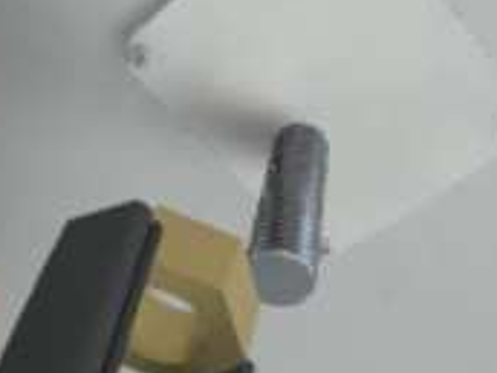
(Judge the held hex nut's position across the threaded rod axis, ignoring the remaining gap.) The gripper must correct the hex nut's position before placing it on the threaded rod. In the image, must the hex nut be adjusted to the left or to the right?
To the right
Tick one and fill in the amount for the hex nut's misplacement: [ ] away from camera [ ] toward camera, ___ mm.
Toward camera, 11.2 mm
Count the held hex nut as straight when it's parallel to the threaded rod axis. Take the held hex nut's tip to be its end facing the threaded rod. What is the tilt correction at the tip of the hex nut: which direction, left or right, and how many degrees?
Left, 4°
